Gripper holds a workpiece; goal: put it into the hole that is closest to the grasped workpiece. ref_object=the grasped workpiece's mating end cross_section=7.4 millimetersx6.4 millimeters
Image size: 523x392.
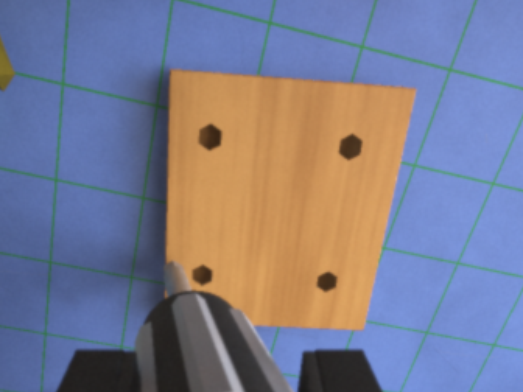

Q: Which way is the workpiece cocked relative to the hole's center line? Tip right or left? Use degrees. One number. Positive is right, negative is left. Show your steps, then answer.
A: Tip at (173, 270)
50 mm back along its center line: (185, 313)
If it were straight, that would be at (166, 335)
The difference has a component of 18.5 px right
At about 3.82 px/mm, that's 18.5 / 3.82 = 4.8 mm
Its rear end leans asin(4.8 / 50) = 6° that way, so its tip points left
So: -6

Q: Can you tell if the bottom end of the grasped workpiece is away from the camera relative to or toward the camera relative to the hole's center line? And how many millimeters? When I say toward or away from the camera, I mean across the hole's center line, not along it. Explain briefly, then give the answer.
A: Tip at (173, 270), hole at (202, 275)
Gap along the axis ≈ 0.6 mm
Pushed straight in, it lands at (173, 269)
Its miss has a component of 4.3 px toward the camera
Scale that way ≈ 2.72 px/mm
Offset = 4.3 / 2.72 = 1.6 mm
So: toward, 1.6 mm

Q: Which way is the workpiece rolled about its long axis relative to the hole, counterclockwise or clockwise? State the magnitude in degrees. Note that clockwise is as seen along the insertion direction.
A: counterclockwise, 3°

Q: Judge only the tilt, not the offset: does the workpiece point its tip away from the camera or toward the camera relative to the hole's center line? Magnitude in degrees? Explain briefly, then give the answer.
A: Tip at (173, 270)
50 mm back along its center line: (185, 313)
If it were straight, that would be at (166, 335)
The difference has a component of 21.4 px toward the camera
At about 3.43 px/mm, that's 21.4 / 3.43 = 6.2 mm
Its rear end leans asin(6.2 / 50) = 7° that way, so its tip points away from the camera
So: away, 7°

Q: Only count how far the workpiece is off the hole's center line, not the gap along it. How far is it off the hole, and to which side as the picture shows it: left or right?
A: 10.2 mm to the left

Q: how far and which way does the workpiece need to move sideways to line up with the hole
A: 10.2 mm right

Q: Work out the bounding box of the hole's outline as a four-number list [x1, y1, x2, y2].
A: [192, 265, 212, 285]

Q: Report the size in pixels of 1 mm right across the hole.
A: 2.9

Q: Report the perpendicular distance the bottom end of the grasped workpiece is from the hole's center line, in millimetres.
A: 10.3 mm
